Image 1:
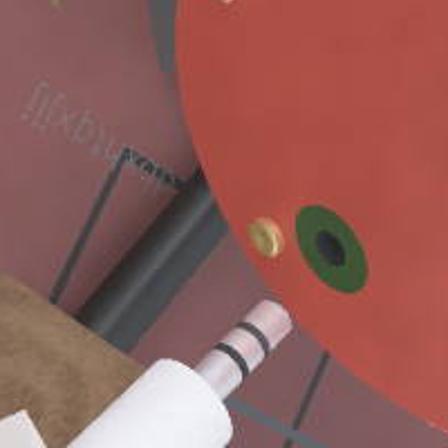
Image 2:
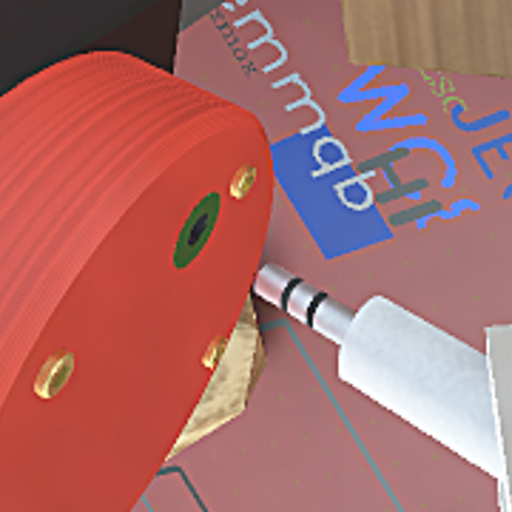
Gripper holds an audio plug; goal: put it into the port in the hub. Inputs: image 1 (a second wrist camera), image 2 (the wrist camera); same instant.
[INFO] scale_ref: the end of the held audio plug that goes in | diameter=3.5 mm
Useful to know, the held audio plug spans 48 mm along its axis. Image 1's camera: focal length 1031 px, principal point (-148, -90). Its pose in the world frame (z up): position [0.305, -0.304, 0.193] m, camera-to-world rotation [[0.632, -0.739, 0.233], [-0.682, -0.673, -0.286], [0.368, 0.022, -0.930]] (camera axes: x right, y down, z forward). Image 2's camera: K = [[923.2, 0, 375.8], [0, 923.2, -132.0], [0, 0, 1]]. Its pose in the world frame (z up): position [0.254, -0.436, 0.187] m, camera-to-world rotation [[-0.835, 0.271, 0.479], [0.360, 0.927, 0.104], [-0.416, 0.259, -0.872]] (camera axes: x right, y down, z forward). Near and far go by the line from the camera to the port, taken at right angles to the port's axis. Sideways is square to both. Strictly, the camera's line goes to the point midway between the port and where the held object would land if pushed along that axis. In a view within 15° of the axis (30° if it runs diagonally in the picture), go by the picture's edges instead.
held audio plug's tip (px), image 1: (278, 313)
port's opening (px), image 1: (330, 248)
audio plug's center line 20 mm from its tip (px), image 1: (149, 443)
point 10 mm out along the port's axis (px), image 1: (256, 282)
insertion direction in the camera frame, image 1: [0.91, -0.22, 0.35]
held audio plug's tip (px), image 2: (262, 276)
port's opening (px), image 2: (197, 229)
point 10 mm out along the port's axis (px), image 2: (269, 268)
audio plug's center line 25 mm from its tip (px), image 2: (455, 393)
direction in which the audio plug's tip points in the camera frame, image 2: [-0.81, -0.21, 0.55]
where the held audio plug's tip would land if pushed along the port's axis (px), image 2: (183, 233)
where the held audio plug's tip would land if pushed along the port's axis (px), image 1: (357, 275)
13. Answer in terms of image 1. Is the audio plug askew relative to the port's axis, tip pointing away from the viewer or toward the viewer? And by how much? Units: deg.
away, 4°
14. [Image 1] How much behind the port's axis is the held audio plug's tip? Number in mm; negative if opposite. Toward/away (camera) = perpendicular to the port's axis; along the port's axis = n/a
-1.5
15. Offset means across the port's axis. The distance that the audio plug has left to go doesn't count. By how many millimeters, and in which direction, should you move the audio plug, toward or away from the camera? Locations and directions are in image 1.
1.5 mm away from the camera
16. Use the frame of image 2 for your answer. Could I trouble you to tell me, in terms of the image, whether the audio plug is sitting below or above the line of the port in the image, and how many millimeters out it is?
Below, 1.1 mm
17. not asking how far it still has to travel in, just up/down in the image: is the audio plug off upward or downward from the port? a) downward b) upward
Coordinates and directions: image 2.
a
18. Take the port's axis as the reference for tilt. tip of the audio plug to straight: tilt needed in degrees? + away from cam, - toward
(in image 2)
-14°
